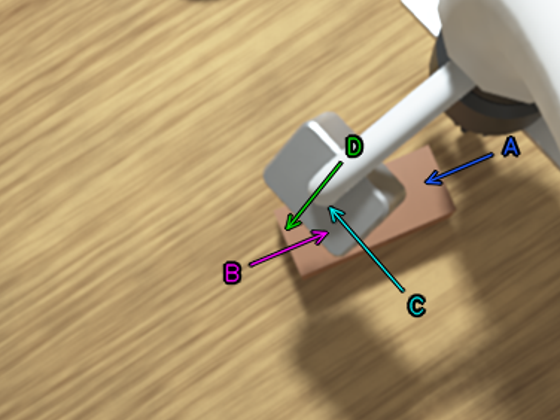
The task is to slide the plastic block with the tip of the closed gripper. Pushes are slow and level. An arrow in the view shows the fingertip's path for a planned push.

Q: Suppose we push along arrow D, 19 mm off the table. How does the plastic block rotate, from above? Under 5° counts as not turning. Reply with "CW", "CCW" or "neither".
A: CCW
